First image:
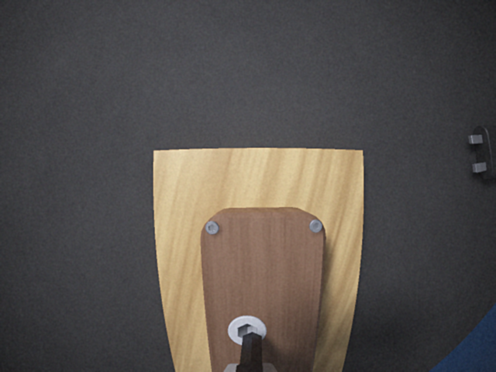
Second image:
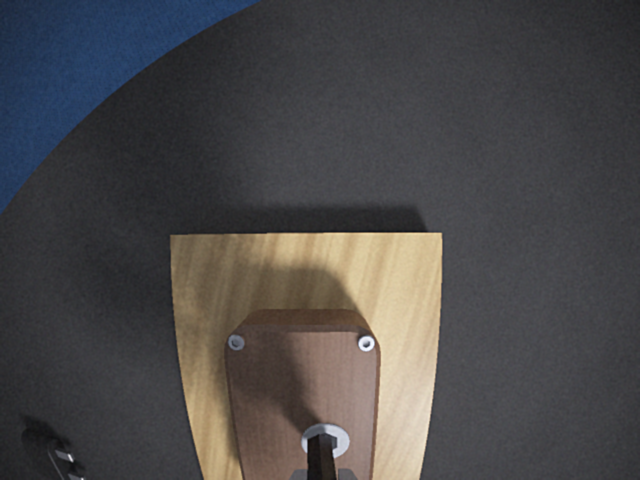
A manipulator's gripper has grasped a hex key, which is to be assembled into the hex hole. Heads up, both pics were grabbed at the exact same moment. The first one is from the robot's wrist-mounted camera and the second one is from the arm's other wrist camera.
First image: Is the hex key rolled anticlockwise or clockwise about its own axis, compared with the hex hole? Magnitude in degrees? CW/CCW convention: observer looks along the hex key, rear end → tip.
0°
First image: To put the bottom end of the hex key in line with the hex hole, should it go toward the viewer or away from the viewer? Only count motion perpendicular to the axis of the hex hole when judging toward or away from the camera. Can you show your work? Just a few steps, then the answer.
The first image: tip at (252, 339), hex hole at (247, 332)
The second image: tip at (319, 443), hex hole at (325, 443)
Let g be the gap along the axis, d the offset away from the first image's camera, and s the offset to the right in the first image
s ≈ 2.1 mm
In the first image it looks 3.2 mm out along the axis: 0.58 g + 0.81 d - 0.01 s = 3.2
In the second image it looks 0.0 mm out along the axis: 0.62 g - 0.79 d - 0.01 s = 0.0
Solving: g = 2.7 mm, d = 2.1 mm
=> toward
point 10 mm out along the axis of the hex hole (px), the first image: (247, 345)
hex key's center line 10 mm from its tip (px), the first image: (251, 353)
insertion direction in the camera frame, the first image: [-0.02, 0.00, 1.00]
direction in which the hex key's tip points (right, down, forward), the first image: [0.02, 0.00, 1.00]
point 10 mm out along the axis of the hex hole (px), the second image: (325, 460)
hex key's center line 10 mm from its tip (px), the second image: (320, 461)
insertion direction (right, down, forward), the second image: [-0.02, 0.00, 1.00]
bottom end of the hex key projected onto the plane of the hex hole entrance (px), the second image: (319, 438)
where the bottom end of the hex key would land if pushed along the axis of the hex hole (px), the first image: (252, 335)
